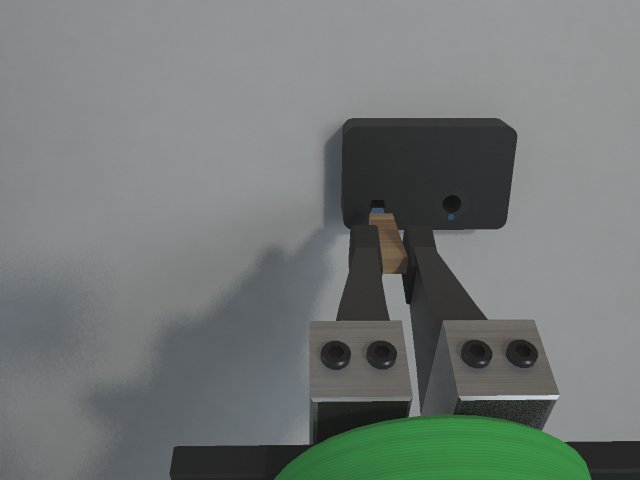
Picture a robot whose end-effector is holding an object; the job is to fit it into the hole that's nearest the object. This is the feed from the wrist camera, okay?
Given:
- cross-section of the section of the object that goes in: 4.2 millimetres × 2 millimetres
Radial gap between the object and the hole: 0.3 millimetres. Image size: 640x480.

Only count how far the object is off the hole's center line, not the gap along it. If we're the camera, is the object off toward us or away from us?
toward us

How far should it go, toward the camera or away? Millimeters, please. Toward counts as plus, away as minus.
-1.4 mm

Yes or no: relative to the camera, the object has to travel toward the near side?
No

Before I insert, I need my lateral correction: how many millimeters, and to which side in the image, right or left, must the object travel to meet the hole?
0.7 mm, right

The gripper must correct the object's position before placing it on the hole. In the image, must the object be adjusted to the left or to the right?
To the right
